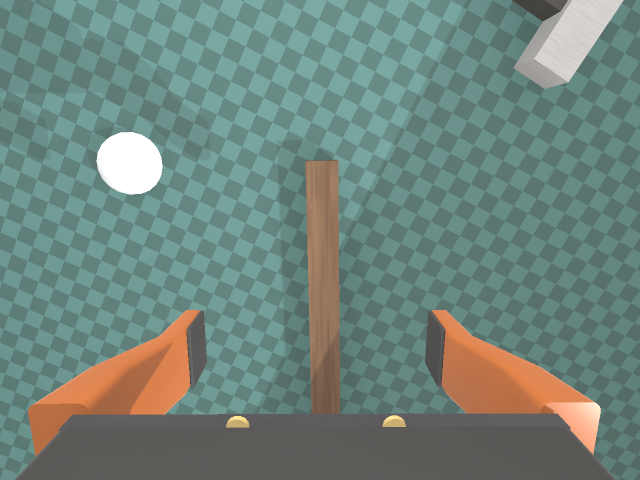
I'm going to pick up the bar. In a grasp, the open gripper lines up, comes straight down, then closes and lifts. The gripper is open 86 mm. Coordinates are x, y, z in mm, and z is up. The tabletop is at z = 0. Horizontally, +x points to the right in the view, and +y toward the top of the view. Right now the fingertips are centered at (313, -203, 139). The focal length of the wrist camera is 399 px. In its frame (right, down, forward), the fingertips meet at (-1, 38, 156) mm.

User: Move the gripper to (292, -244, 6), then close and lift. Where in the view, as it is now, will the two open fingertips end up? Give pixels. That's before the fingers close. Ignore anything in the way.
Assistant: (228, 307) and (345, 306)

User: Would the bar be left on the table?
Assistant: No.
